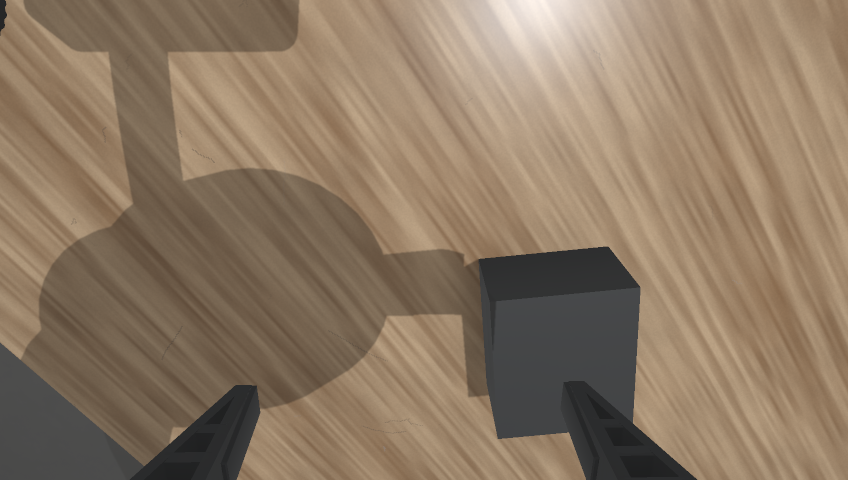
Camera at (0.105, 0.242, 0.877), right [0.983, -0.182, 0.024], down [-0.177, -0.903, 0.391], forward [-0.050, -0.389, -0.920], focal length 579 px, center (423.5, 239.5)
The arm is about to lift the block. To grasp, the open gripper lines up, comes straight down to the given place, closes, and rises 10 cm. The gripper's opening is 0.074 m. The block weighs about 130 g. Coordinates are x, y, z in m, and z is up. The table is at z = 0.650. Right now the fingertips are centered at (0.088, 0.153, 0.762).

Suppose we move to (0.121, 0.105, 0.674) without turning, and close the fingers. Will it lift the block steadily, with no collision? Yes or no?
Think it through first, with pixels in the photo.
Open fingertips: (422, 342) and (600, 340)
Their height above the table: 0.024 m
Way in: a finger hits the block at (614, 351).
Answer: No

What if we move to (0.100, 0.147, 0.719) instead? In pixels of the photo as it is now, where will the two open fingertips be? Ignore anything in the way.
(335, 321) and (568, 319)
